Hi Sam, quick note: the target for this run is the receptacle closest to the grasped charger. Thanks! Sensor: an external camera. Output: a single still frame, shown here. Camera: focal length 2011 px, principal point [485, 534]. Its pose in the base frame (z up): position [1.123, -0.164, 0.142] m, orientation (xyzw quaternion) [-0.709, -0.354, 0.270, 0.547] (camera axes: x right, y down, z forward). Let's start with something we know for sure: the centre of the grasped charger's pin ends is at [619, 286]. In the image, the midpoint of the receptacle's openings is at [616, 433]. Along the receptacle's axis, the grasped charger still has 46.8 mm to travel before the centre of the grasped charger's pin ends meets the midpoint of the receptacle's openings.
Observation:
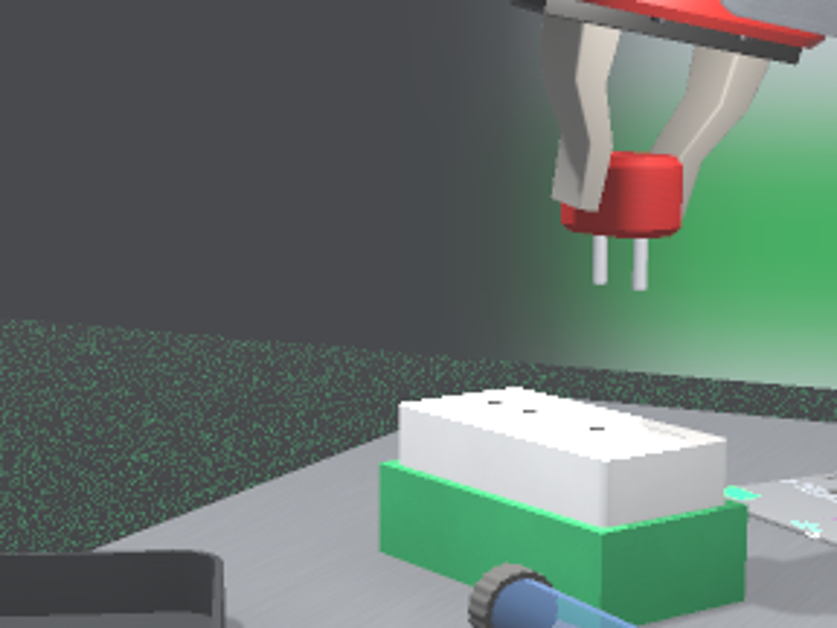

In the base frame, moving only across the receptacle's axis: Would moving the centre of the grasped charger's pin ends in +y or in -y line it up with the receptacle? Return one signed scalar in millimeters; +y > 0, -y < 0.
0
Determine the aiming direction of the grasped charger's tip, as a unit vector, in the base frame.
[0.01, 0.00, -1.00]
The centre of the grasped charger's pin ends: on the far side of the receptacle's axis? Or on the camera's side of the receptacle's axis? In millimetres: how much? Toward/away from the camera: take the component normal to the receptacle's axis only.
Unclear from this view: probably between 12 mm to the camera's side and 7 mm to the far side. A closer look or another angle would help.
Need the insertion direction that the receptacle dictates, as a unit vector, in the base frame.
[0.00, 0.00, -1.00]
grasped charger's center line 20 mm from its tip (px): [620, 222]
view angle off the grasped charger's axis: 83 deg
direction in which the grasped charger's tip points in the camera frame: [0.00, 0.97, 0.25]
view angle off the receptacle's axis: 78 deg
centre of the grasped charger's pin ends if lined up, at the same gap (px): [619, 287]
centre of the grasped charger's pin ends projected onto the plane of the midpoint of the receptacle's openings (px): [616, 433]
